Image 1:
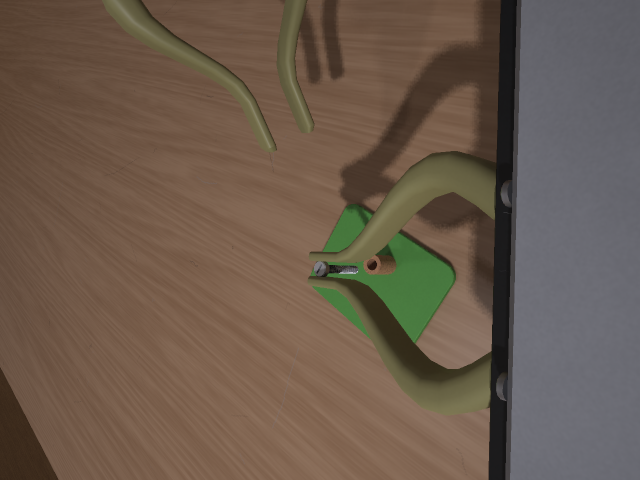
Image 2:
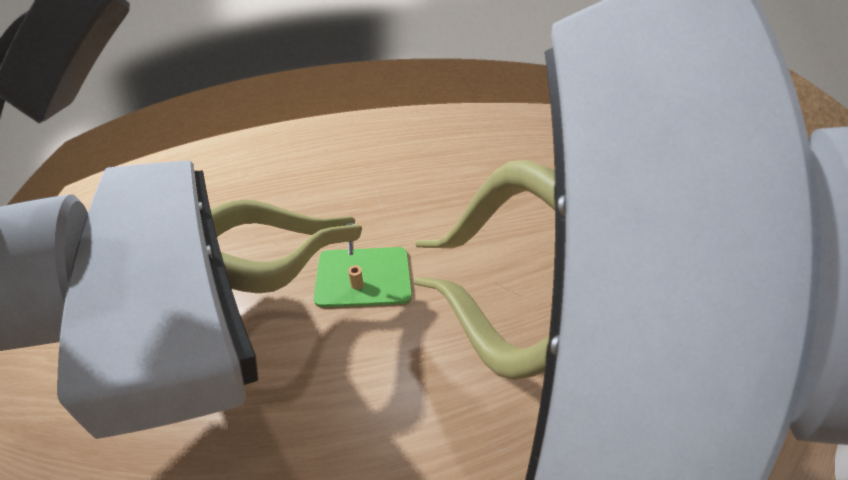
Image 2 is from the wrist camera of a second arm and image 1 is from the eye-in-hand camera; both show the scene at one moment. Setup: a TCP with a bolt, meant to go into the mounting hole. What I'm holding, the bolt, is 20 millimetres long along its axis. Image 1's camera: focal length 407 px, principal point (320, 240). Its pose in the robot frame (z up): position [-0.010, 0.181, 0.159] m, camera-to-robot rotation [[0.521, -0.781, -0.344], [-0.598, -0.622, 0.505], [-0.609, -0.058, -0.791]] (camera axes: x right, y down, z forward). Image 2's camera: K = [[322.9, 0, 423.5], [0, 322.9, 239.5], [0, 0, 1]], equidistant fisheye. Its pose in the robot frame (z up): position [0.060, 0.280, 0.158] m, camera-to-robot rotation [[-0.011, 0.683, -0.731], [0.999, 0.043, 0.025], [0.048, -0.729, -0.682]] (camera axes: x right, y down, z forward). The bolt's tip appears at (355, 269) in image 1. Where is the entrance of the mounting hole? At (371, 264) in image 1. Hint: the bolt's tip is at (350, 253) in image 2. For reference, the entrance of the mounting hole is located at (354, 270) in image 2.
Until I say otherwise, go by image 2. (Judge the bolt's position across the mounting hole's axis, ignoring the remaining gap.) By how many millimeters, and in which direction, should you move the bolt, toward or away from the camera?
2 mm toward the camera
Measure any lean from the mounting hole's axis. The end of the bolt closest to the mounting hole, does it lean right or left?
It leans left.
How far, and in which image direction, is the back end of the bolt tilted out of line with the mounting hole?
6° to the right
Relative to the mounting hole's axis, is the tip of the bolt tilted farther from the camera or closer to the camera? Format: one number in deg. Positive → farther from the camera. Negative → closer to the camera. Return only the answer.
-2
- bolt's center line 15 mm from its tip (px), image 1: (328, 269)
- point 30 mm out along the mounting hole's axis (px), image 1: (327, 263)
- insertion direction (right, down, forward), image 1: [0.61, 0.06, 0.79]
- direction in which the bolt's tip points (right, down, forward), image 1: [0.69, 0.06, 0.72]
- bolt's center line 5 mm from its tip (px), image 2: (350, 247)
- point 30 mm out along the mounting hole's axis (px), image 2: (348, 232)
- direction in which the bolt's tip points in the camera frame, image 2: [-0.14, 0.76, 0.63]
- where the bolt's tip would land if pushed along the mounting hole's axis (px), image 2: (353, 268)
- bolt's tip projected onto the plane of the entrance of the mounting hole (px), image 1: (371, 269)
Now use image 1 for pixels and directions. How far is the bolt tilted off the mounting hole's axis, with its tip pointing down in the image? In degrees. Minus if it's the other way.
1
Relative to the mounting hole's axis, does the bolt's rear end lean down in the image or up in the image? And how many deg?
up, 1°
